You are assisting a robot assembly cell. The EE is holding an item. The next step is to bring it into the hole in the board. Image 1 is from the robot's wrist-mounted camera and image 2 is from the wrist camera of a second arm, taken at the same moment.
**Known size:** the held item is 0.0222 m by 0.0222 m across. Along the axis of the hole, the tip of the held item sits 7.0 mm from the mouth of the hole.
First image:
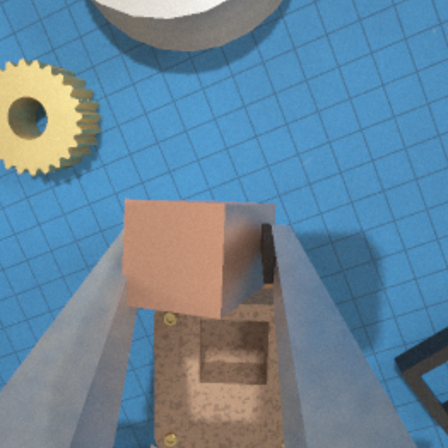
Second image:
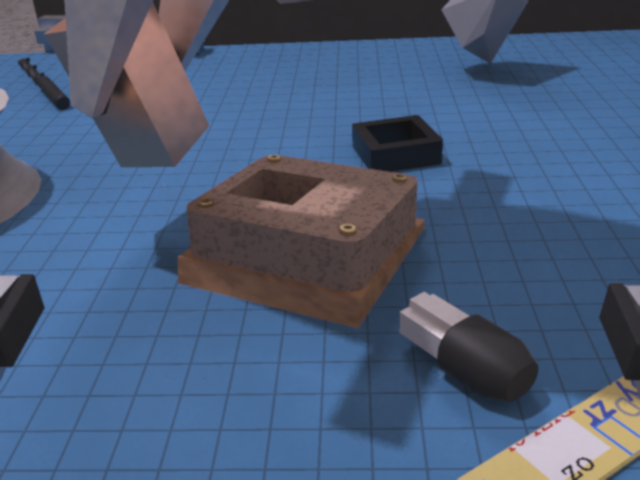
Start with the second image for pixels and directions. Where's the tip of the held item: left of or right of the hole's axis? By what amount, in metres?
left, 0.0335 m
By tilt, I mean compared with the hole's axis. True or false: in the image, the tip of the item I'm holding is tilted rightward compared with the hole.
True
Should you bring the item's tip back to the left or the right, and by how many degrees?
The left, 18.1°
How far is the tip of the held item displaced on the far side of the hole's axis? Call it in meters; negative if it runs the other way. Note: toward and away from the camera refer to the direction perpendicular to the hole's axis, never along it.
0.0230
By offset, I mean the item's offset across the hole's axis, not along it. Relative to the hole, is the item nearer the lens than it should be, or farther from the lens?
Farther
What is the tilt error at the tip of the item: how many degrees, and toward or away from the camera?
10.2° away from the camera
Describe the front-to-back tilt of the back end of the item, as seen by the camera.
Leaning toward the camera
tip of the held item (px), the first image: (237, 239)
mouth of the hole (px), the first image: (233, 352)
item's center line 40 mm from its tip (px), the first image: (184, 253)
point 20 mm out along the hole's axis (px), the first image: (234, 388)
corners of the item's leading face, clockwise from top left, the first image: (204, 200), (275, 203), (272, 279), (202, 272)
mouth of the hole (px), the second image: (276, 185)
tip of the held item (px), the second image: (165, 146)
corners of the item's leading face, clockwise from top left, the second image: (157, 128), (209, 125), (175, 166), (120, 167)
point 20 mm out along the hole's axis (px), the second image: (273, 122)
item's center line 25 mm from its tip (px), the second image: (130, 78)
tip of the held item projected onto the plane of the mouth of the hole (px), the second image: (167, 167)
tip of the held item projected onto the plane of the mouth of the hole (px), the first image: (237, 233)
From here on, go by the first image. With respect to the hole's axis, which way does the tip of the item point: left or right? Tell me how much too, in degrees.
right, 17.6 degrees
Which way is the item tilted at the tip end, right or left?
Right
